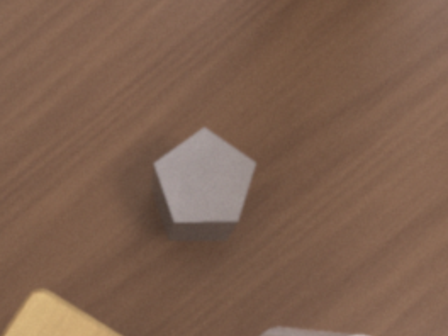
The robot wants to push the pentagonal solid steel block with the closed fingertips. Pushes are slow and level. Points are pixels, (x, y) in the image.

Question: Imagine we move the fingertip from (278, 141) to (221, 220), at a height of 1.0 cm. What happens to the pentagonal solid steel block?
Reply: It slides, and turns clockwise by about 45° (seen from above).

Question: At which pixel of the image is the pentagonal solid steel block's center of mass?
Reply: (201, 191)

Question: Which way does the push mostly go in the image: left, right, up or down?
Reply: down
